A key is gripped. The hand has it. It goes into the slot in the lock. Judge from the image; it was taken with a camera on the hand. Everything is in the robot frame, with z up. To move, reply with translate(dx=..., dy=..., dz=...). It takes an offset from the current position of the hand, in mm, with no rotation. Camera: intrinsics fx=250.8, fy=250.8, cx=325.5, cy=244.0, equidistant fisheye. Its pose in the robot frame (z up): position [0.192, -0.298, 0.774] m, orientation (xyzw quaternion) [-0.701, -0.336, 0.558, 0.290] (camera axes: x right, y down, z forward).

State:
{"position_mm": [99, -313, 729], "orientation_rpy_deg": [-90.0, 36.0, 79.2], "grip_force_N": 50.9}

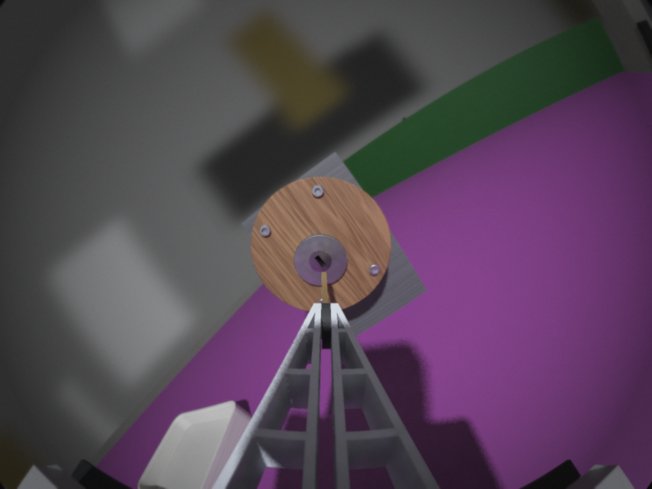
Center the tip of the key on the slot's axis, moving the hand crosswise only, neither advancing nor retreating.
translate(dx=0, dy=0, dz=4)
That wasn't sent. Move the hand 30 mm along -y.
translate(dx=0, dy=-30, dz=0)
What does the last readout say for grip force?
50.9 N
